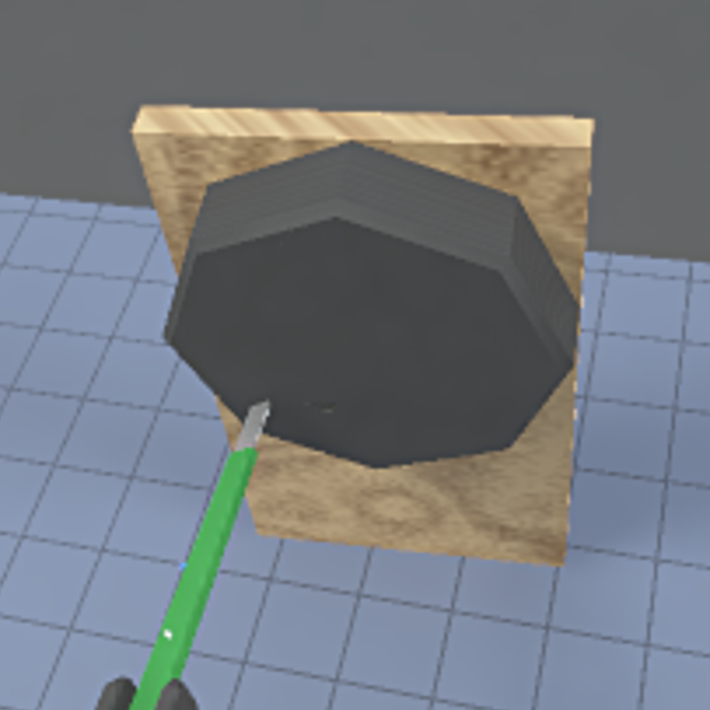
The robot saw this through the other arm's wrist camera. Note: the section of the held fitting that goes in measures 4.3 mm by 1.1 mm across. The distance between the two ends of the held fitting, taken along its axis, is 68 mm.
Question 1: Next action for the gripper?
Tilt the held fitting's tail end 4.0° right and 6.4° farther from the camera, pivoting on its tip. Turn it 29.3° clockwise, as seen from its tail end. Move the held fitting 10.0 mm right and 2.2 mm closer to the camera. Then slide it straight in.
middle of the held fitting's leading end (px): (262, 405)
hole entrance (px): (321, 406)
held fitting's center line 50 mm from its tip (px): (172, 647)
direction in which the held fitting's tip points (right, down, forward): [0.24, -0.71, 0.66]
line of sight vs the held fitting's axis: 49.7°
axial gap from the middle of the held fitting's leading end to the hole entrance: 1.2 mm
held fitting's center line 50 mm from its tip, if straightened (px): (191, 670)
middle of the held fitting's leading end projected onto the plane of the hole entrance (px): (263, 400)
